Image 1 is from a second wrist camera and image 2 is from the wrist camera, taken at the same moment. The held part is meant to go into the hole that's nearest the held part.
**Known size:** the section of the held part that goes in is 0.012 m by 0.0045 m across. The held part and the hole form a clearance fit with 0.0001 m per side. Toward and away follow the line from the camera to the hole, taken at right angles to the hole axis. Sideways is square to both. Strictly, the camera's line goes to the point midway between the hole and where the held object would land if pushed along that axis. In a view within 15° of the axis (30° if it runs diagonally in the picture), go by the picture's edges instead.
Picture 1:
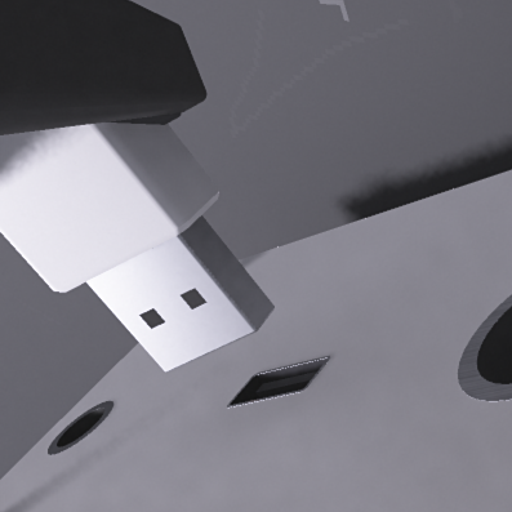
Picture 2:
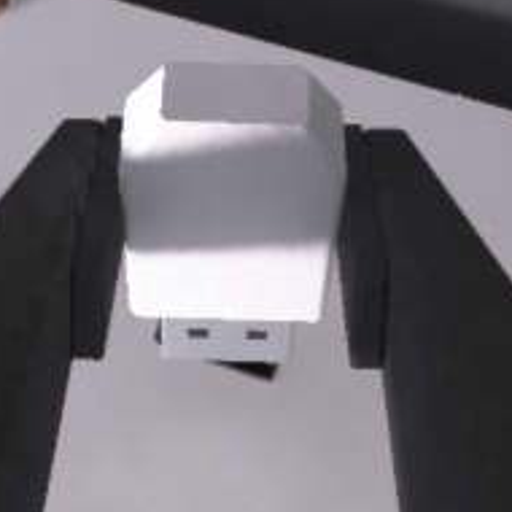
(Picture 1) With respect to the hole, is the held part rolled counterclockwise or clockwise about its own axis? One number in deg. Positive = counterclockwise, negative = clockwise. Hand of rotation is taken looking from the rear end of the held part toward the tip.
+16
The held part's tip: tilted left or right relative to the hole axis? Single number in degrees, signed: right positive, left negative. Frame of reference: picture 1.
-1
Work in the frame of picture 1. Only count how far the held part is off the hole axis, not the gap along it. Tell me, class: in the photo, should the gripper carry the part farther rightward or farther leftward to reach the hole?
It should carry it farther rightward.
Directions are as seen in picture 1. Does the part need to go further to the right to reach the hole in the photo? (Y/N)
Y
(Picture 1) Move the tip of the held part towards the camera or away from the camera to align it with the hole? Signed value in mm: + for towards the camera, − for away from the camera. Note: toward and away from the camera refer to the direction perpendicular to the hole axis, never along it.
-2.7
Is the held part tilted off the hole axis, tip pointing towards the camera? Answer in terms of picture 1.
yes
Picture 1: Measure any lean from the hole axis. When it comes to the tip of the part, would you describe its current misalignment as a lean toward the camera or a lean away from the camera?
Toward
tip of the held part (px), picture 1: x=221, y=340
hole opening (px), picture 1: x=278, y=382
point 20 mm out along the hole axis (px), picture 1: x=149, y=234
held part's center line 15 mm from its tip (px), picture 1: x=120, y=219
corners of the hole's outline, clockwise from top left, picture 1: x=254, y=375, x=329, y=357, x=303, y=389, x=228, y=406
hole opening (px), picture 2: x=220, y=336
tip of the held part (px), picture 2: x=227, y=336
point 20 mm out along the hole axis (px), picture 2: x=223, y=247
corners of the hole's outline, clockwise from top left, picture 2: x=171, y=294, x=283, y=331, x=271, y=380, x=155, y=340
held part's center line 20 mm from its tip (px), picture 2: x=230, y=229
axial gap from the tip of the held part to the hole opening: 8.1 mm
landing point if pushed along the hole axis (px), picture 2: x=225, y=368
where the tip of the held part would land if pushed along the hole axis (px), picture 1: x=272, y=398
